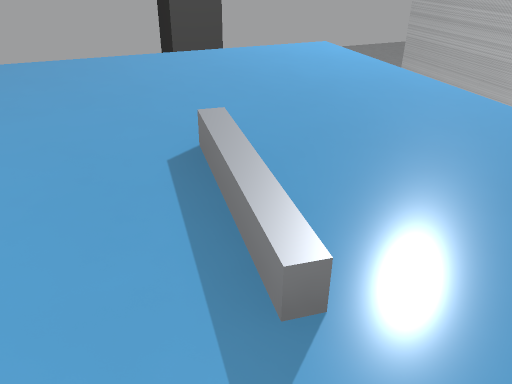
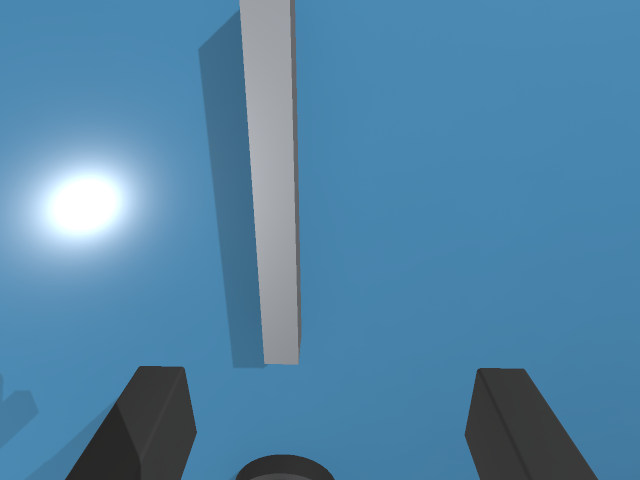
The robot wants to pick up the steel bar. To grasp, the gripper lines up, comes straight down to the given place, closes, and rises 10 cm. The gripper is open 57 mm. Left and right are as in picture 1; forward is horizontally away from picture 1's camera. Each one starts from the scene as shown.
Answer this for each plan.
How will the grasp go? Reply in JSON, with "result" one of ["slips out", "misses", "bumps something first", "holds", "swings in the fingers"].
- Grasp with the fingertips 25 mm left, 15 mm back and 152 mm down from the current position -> {"result": "holds"}
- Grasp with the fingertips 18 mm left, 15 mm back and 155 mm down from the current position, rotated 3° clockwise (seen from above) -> {"result": "holds"}
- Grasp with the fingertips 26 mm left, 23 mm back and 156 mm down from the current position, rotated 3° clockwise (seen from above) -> {"result": "holds"}
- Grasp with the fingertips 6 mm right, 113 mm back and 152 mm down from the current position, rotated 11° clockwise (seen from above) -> {"result": "swings in the fingers"}
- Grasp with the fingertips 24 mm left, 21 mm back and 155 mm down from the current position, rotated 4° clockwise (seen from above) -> {"result": "holds"}
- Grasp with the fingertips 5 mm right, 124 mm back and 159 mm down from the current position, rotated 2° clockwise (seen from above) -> {"result": "swings in the fingers"}
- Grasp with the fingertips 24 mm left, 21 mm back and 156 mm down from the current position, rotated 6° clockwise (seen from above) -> {"result": "holds"}
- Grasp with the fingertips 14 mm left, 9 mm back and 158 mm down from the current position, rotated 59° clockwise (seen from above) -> {"result": "bumps something first"}
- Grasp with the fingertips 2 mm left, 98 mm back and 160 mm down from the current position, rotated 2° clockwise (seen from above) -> {"result": "swings in the fingers"}
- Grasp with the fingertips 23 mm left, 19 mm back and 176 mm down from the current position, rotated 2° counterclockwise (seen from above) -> {"result": "bumps something first"}
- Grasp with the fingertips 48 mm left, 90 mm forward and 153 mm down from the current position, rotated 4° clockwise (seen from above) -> {"result": "misses"}
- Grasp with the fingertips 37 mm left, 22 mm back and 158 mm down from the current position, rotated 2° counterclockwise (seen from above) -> {"result": "holds"}
